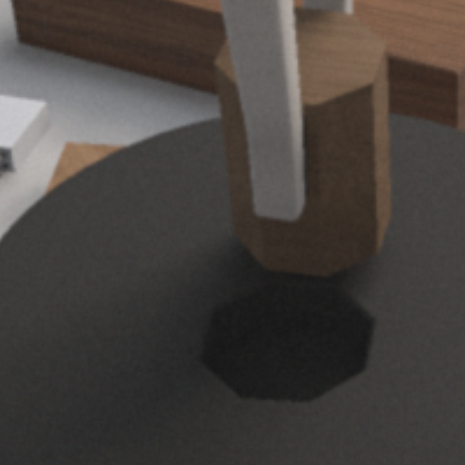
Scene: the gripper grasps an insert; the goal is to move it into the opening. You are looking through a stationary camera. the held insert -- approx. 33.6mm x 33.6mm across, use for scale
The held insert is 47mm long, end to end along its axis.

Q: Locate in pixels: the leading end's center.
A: [313, 224]

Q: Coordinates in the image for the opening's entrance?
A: [287, 338]

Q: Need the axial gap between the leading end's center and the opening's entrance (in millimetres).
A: 6.5 mm

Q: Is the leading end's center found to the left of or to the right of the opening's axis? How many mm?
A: Right, 7.8 mm

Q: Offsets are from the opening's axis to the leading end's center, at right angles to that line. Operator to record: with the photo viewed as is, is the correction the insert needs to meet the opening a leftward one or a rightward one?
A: Leftward

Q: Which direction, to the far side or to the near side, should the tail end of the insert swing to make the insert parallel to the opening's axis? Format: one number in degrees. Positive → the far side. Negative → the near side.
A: 0.0

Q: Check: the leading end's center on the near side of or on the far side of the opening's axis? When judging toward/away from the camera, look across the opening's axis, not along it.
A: Far side

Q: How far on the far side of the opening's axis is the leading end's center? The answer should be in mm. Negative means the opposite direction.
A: 30.1

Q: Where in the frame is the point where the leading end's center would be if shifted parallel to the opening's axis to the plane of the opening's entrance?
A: [314, 245]

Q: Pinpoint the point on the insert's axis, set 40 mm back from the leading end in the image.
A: [303, 82]

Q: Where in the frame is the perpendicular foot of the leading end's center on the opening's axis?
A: [285, 317]

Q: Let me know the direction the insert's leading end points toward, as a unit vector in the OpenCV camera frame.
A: [-0.04, 0.71, 0.71]

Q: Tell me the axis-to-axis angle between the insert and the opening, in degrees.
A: 0.0°

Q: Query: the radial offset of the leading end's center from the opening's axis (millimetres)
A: 31.1 mm
